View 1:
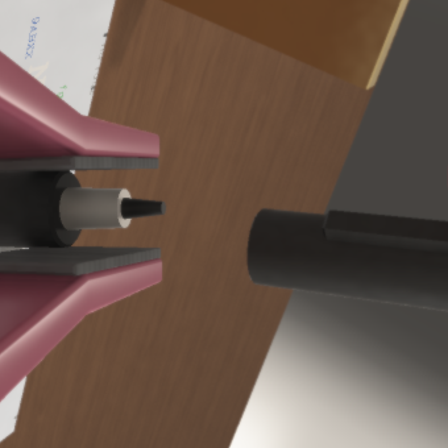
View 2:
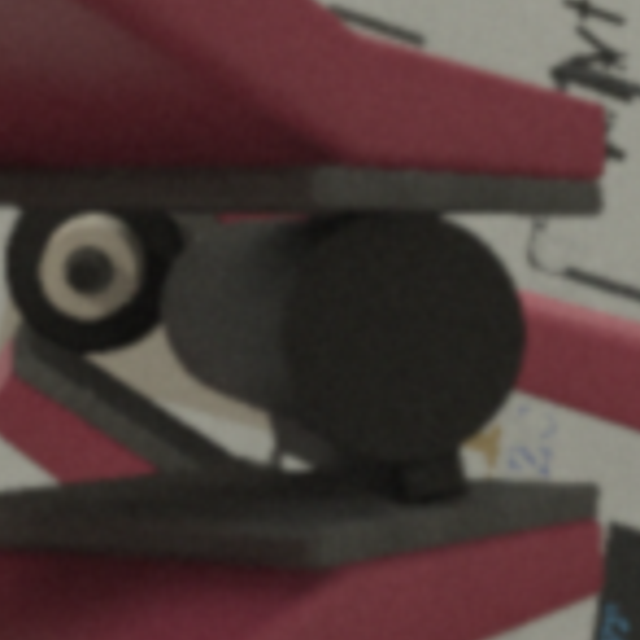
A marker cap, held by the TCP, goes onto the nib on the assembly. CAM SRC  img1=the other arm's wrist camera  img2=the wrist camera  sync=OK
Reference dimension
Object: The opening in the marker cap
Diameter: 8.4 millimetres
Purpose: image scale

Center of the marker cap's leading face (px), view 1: (259, 246)
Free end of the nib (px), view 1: (163, 208)
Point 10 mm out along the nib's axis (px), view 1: (219, 207)
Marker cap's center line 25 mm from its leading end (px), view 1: (430, 266)
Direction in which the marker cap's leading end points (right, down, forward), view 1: [-0.89, -0.08, 0.44]
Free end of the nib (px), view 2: (83, 276)
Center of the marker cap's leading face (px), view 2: (250, 309)
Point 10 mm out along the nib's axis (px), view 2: (76, 283)
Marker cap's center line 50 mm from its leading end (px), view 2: (386, 332)
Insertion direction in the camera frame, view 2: [-0.12, -0.01, 0.99]
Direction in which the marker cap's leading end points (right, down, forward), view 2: [-0.24, 0.03, 0.97]
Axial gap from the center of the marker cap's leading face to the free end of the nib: 19.2 mm
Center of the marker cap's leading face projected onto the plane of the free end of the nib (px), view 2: (247, 292)
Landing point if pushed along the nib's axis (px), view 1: (142, 244)
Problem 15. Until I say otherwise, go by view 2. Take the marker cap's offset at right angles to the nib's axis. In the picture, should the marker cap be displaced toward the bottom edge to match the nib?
No
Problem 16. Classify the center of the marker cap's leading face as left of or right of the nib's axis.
Right
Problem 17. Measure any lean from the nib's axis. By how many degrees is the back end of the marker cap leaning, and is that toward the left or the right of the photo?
7°, toward the right.
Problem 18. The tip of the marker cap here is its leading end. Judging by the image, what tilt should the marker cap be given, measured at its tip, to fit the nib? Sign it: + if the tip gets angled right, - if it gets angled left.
7°
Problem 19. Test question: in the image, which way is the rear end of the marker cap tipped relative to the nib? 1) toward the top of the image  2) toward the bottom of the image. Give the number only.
1
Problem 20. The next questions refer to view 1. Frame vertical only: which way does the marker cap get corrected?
Toward the top
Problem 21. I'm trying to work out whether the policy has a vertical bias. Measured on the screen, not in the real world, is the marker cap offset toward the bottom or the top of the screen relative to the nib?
Bottom
